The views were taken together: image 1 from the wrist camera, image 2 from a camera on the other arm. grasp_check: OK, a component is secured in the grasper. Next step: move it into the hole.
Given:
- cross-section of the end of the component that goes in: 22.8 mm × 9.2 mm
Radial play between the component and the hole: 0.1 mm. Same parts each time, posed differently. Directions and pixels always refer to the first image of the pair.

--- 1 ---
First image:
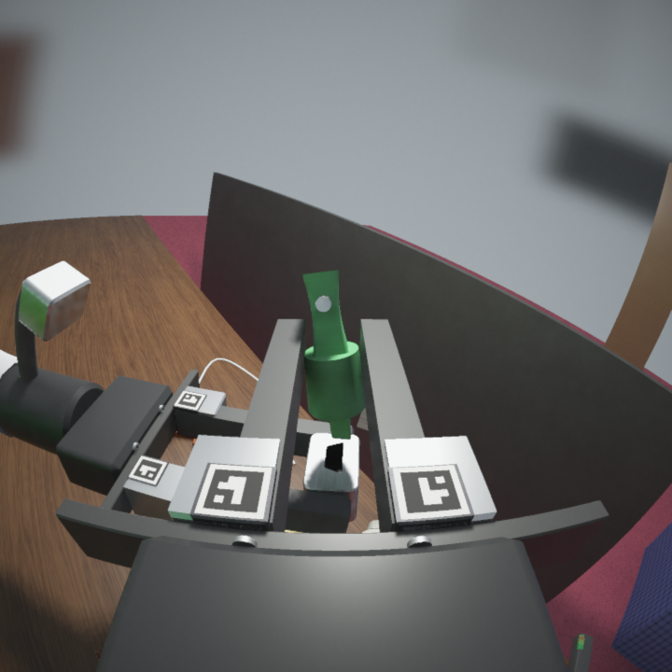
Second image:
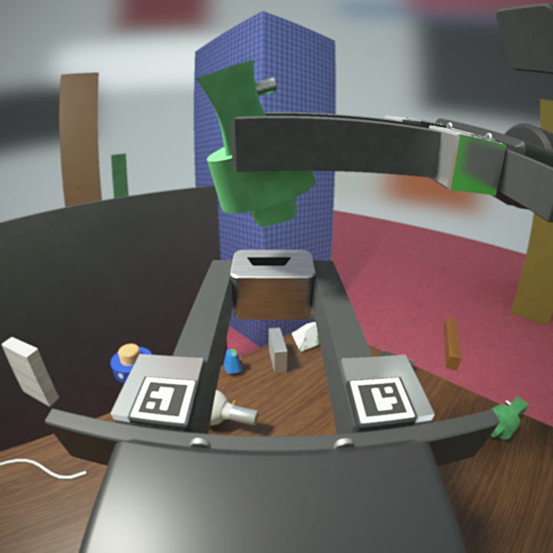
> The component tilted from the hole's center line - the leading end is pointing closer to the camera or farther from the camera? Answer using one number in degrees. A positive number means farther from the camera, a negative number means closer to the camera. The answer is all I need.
-16.9

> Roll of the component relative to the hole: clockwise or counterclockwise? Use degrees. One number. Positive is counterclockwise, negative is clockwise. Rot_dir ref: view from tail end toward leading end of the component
3.7

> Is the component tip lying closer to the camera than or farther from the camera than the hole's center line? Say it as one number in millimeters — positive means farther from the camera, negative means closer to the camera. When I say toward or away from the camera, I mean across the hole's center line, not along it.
-4

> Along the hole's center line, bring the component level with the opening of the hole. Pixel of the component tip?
(340, 462)

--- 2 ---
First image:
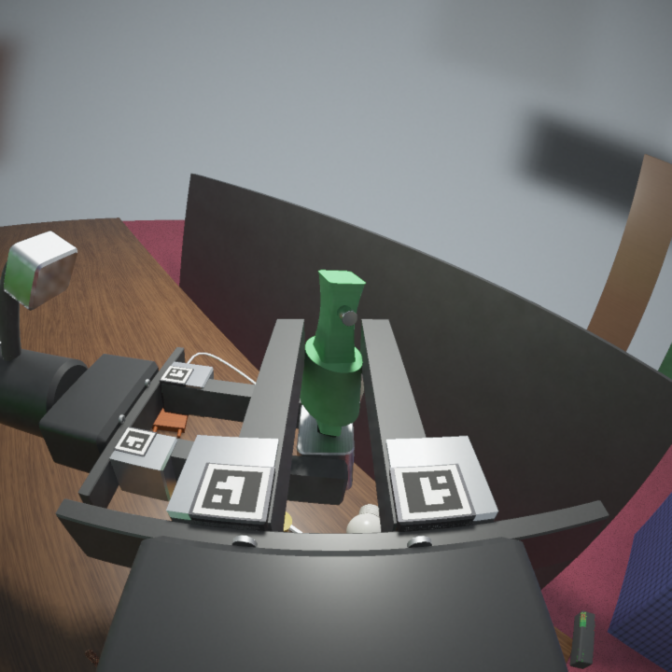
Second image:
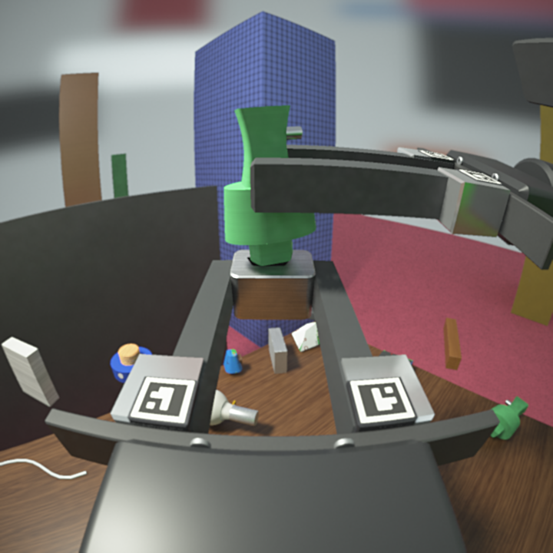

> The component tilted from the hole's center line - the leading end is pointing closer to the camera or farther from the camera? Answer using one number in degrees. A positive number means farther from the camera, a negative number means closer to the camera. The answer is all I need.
-4.3

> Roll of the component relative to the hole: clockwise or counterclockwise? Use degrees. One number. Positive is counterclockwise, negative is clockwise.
14.8

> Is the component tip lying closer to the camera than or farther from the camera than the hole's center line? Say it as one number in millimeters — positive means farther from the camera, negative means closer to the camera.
-3

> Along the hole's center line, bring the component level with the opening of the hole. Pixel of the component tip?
(326, 425)

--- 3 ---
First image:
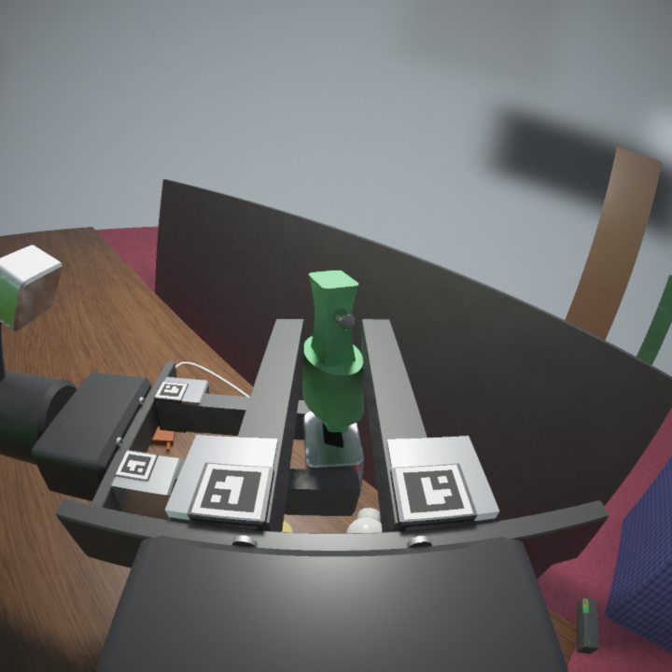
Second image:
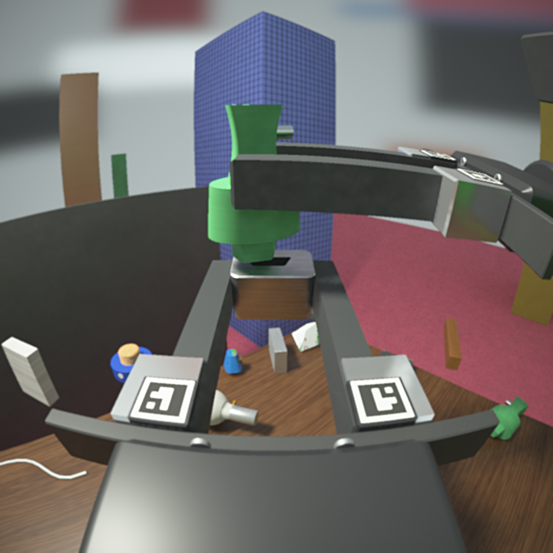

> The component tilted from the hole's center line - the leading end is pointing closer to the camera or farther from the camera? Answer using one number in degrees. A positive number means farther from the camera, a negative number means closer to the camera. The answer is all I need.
0.1

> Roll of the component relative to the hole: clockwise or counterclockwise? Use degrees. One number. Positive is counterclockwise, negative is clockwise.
15.2

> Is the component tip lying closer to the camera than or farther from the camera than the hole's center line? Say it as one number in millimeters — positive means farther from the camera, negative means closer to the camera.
7

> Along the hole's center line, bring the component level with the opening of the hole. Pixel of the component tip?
(332, 424)

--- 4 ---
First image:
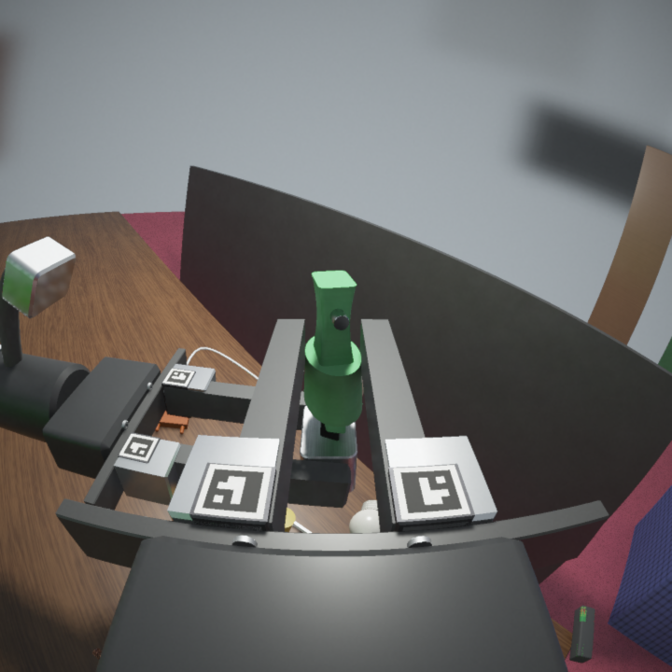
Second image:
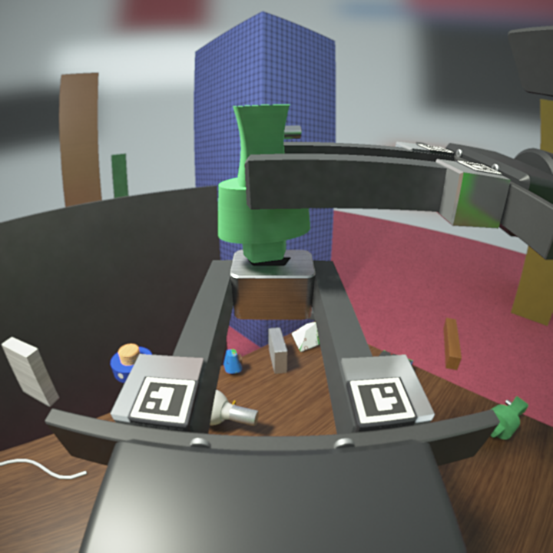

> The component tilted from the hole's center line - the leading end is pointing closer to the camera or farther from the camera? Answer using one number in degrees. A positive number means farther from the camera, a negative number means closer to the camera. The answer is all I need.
-1.6

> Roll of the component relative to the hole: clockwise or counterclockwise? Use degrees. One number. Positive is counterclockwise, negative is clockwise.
11.3

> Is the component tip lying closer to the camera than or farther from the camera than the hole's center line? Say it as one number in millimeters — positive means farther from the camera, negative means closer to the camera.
1

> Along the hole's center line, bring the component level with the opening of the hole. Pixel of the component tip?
(332, 423)

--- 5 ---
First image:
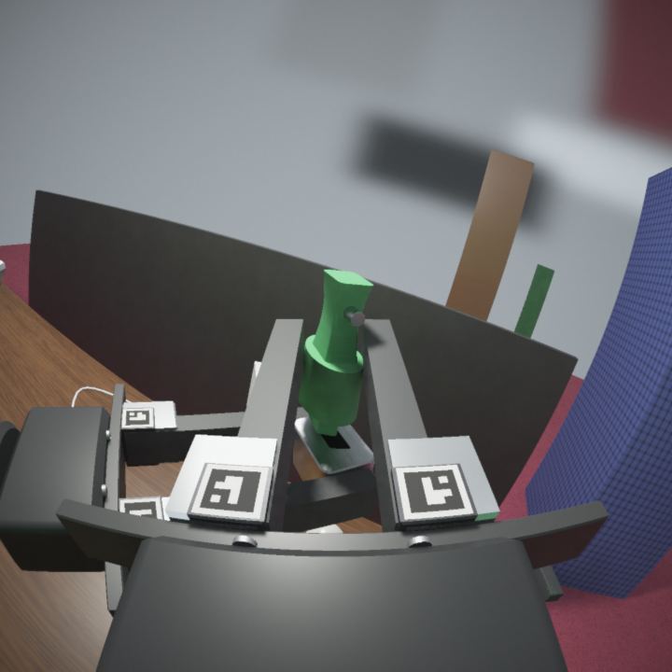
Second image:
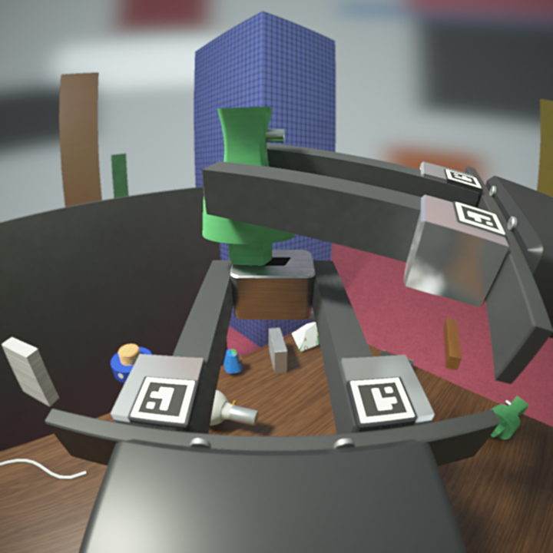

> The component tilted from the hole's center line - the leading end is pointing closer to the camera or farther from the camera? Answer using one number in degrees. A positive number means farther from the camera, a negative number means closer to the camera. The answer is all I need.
-3.0

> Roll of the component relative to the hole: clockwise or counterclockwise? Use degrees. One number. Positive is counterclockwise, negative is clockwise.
-5.8

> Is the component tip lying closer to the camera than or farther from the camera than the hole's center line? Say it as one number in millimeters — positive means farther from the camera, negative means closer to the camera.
8

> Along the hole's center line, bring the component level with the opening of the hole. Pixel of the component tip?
(320, 424)
